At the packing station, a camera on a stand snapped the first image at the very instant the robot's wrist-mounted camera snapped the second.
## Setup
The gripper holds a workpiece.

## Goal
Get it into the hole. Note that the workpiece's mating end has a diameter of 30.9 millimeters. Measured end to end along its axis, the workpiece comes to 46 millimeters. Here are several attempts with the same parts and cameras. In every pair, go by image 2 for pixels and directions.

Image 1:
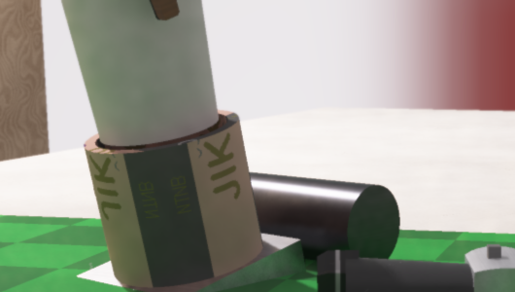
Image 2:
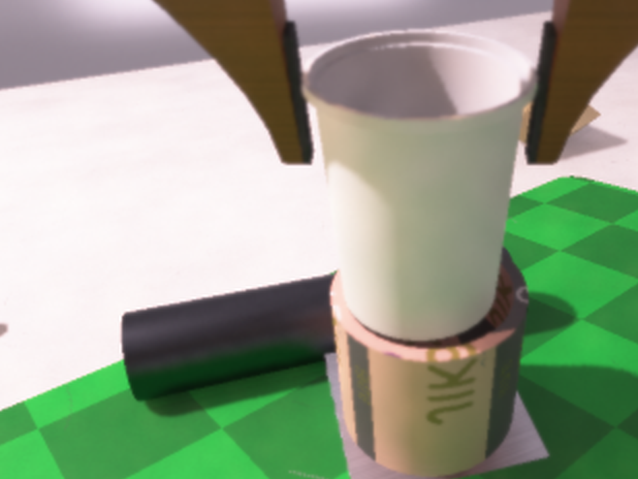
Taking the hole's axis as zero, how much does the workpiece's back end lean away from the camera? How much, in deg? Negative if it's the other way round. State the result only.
0.0
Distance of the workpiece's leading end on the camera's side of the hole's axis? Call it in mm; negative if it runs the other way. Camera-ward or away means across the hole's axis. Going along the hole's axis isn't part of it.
-0.3
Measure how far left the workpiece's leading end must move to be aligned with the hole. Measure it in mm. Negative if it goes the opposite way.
-2.1
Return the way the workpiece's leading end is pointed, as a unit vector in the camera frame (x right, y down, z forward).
[0.00, 0.80, 0.59]

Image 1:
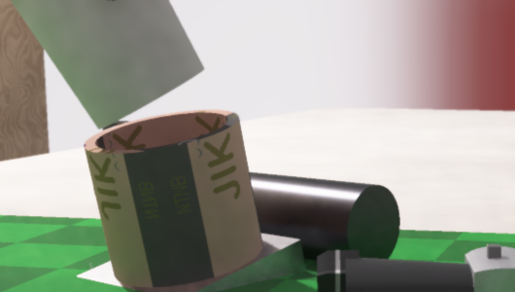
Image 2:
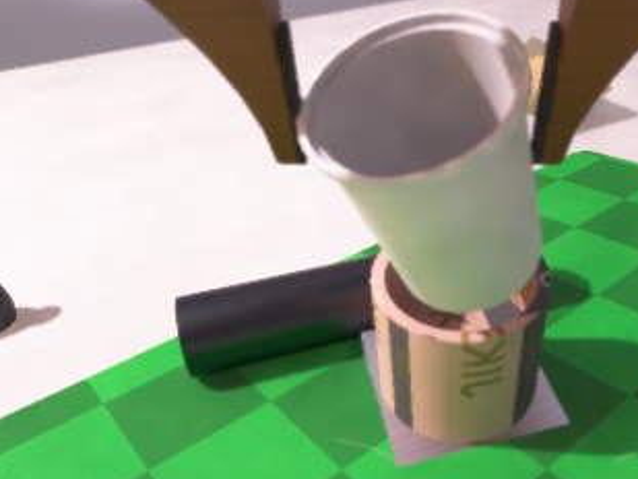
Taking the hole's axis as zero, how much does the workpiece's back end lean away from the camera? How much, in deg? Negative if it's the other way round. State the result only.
-16.1
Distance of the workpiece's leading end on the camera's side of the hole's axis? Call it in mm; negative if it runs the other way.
1.4
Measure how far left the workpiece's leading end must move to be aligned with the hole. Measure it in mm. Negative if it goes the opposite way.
1.7
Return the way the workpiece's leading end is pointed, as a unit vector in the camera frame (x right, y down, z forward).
[0.26, 0.55, 0.79]
